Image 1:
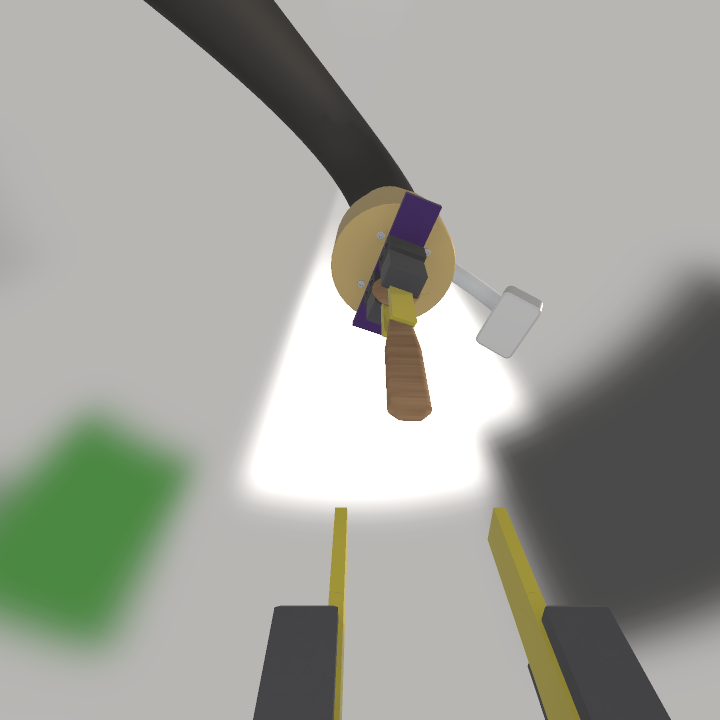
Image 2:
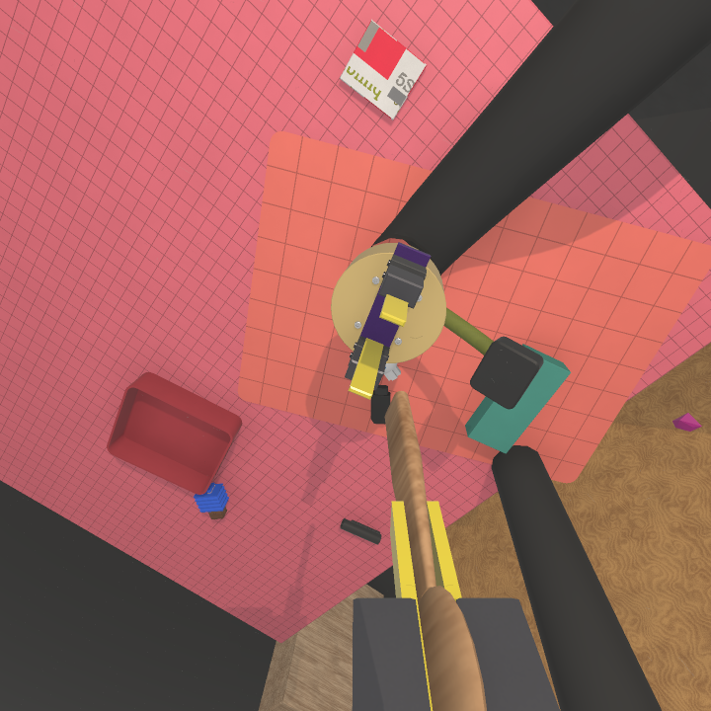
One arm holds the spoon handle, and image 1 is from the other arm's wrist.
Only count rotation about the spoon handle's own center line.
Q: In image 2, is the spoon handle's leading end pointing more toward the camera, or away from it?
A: Away

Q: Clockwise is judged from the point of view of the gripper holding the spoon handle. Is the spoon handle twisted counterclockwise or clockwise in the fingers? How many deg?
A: Clockwise, 19°

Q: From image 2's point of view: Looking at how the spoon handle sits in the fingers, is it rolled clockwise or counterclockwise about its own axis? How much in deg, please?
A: Clockwise, 19°

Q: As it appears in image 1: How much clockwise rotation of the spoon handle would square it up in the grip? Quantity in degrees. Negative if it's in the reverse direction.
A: 19

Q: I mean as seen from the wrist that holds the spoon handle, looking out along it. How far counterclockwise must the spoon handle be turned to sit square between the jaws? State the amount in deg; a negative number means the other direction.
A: 19

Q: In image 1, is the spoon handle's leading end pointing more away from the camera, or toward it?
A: Toward
